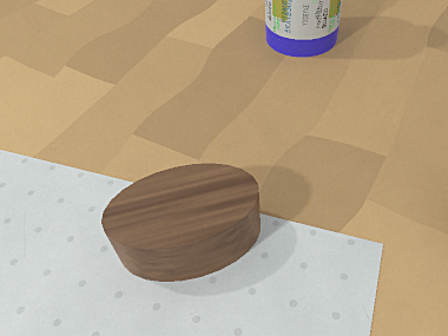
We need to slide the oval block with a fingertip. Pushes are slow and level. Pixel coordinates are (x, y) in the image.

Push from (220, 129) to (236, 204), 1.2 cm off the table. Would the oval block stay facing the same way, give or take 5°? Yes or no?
No
